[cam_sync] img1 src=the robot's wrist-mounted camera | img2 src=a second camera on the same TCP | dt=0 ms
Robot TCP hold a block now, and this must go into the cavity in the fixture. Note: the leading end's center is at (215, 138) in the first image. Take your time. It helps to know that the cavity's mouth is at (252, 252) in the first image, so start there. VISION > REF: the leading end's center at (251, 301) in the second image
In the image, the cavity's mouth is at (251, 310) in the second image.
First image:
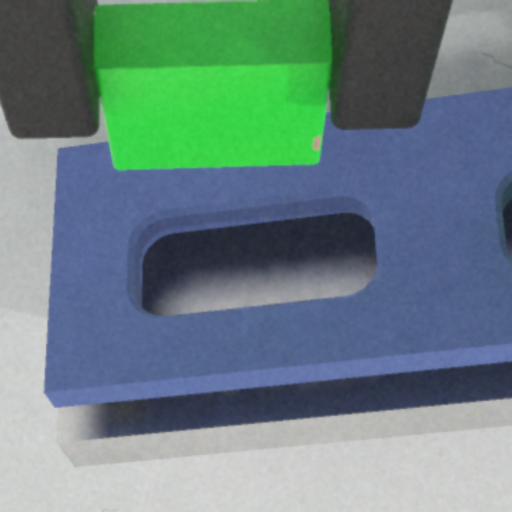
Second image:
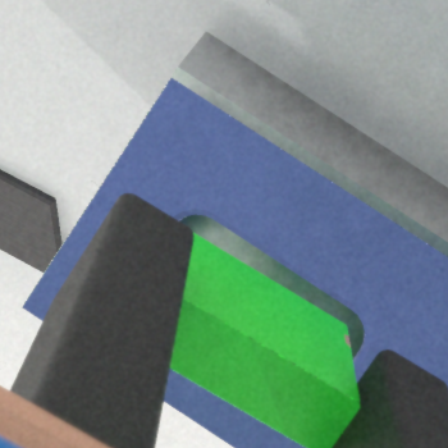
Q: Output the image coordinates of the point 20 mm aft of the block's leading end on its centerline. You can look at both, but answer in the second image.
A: (249, 370)

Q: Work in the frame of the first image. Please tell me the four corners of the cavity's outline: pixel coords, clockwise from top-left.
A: (134, 218), (371, 188), (378, 288), (132, 316)

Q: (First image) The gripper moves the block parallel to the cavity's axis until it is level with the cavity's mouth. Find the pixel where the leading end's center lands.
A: (246, 231)

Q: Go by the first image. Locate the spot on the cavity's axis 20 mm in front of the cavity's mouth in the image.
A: (220, 154)

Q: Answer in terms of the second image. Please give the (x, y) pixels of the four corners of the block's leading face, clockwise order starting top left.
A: (184, 226), (349, 326), (316, 374), (152, 276)

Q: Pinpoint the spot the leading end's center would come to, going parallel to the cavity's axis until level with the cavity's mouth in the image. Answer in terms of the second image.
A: (260, 287)

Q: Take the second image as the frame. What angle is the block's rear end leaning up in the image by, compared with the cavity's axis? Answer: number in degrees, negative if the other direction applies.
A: -15

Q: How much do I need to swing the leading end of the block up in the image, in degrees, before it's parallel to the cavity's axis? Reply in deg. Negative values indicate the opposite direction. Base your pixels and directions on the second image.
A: -15

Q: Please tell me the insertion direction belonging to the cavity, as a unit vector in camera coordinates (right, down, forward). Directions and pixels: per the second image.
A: [0.03, 0.02, 1.00]

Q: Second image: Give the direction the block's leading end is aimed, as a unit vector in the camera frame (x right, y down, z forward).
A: [-0.02, -0.24, 0.97]

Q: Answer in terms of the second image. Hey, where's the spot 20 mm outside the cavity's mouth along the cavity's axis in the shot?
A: (240, 329)

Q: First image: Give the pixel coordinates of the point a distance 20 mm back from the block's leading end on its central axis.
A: (212, 41)

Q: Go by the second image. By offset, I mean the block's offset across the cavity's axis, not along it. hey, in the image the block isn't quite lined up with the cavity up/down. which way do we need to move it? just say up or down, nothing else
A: down

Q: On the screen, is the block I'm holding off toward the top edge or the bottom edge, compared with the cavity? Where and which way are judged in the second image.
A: top

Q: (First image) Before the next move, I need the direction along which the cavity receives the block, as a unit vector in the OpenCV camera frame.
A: [0.18, 0.44, 0.88]

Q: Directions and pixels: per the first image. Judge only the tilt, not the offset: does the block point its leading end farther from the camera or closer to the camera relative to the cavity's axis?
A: farther

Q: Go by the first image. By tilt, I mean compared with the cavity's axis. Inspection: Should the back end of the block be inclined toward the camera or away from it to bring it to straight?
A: The back end should be inclined 13° away from the camera.
